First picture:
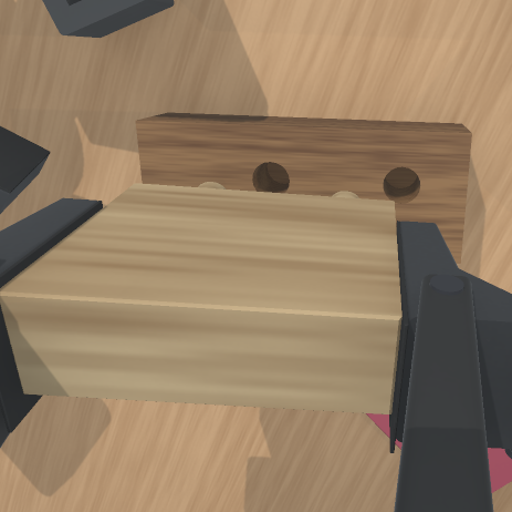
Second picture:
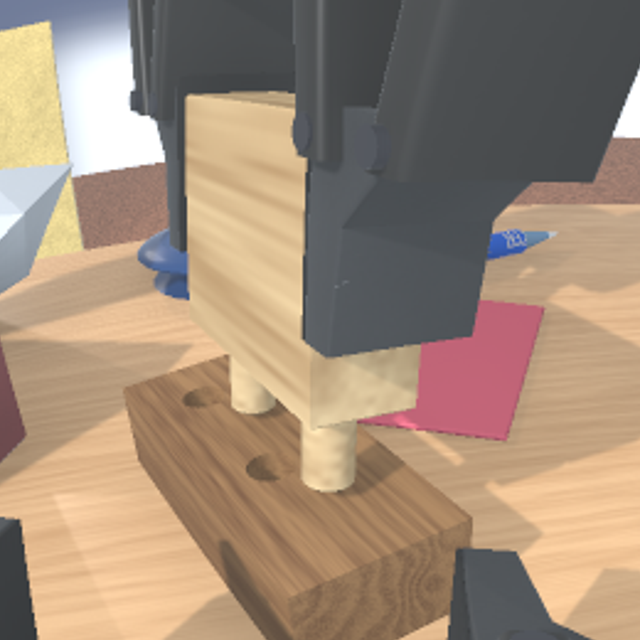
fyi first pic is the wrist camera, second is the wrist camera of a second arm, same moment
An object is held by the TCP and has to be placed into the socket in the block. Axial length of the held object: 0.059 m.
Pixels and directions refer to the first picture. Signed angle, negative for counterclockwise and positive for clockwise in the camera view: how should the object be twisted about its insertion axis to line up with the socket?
-2°
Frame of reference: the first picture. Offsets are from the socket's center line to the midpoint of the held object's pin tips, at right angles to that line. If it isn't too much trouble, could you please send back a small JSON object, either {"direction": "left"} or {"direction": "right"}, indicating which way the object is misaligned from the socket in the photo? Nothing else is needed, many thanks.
{"direction": "left"}
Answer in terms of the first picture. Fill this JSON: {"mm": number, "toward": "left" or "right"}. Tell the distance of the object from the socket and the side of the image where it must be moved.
{"mm": 13.6, "toward": "right"}
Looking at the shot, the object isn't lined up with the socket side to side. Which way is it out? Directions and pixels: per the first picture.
Left
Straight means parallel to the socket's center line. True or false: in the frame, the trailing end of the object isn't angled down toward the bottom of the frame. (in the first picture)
False
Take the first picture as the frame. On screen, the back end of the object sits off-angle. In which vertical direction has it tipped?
Down
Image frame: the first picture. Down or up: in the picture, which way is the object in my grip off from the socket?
down
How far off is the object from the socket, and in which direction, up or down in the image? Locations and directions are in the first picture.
4.3 mm down
